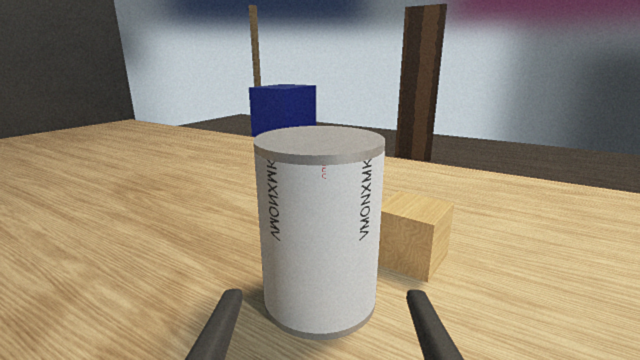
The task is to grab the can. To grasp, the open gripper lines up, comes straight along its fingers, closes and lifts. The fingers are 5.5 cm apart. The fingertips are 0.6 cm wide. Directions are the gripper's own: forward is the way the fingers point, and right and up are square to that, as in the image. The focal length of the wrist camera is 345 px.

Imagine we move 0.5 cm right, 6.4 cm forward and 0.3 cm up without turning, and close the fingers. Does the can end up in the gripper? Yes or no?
No
